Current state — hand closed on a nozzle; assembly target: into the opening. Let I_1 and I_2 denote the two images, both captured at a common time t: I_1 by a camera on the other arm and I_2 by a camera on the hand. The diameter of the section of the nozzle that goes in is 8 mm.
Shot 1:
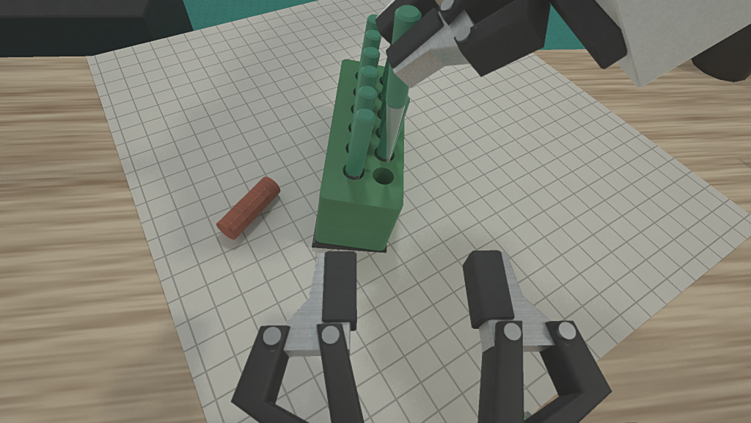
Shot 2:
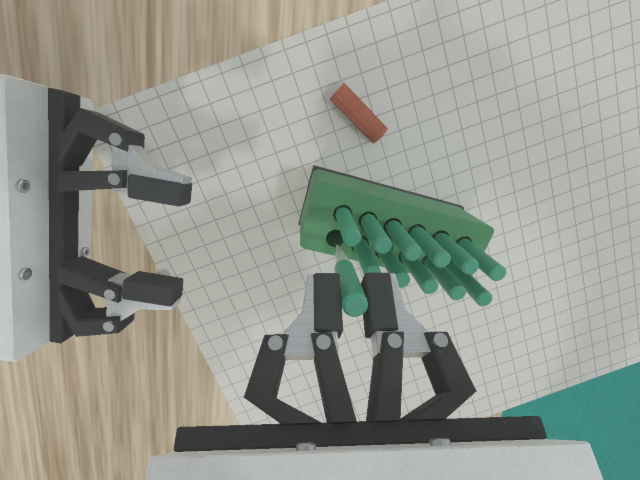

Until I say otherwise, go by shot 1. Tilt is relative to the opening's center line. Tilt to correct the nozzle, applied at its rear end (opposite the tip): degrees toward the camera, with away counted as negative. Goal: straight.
-5°
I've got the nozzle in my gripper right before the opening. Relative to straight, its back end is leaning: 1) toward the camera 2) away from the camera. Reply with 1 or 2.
1
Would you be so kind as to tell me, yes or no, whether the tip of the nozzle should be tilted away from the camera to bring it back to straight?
No
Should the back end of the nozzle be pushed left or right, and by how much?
Right, 6°
